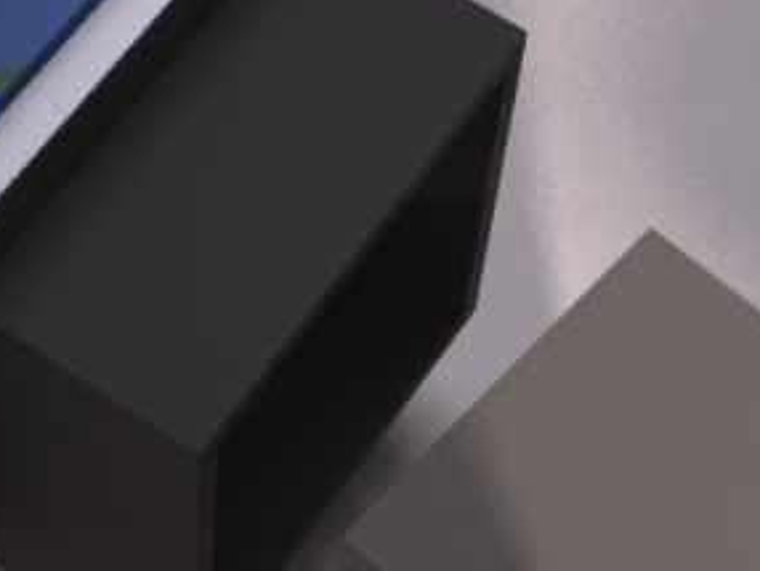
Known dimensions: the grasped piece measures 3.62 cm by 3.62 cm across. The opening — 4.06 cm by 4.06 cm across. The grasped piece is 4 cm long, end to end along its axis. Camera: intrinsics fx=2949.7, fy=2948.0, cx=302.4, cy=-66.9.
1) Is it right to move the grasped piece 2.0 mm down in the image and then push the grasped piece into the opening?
Not yet. That move goes the wrong way. Swing the grasped piece's tail end 7.5 degrees up in the image and 3.6 degrees farther from the camera, pivoting on its leading end. Move the grasped piece 2.0 mm up in the image. Then slide it straight in.

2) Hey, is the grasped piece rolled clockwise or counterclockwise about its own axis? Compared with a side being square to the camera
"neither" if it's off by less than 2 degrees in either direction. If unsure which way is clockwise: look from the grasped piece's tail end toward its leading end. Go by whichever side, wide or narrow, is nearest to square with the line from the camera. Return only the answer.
clockwise

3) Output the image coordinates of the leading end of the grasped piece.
(479, 481)

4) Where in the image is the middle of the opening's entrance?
(354, 373)

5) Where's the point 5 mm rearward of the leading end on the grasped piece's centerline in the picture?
(527, 521)

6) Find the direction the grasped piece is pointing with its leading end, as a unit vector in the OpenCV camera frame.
[-0.74, -0.56, 0.37]

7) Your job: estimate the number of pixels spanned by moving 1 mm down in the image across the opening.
12.2

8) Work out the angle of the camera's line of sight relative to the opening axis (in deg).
77.6 degrees

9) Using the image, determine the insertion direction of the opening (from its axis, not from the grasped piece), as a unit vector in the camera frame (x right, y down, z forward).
[-0.83, -0.47, 0.30]

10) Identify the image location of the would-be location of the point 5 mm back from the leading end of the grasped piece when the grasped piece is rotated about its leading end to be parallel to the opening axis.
(532, 514)

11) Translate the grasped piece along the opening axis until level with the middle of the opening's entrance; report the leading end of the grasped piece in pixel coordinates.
(338, 393)
